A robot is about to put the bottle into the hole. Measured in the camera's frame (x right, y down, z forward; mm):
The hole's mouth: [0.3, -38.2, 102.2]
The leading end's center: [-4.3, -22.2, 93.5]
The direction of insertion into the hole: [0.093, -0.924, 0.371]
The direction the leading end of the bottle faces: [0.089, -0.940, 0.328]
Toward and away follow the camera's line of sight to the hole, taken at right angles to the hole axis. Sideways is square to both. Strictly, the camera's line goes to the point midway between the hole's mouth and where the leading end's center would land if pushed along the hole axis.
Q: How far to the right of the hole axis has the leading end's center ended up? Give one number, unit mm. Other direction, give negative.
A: -3.1
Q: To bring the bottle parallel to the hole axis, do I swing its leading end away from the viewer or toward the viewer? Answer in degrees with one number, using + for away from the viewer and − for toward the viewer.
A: 3
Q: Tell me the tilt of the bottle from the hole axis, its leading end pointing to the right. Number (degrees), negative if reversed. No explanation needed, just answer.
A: 0
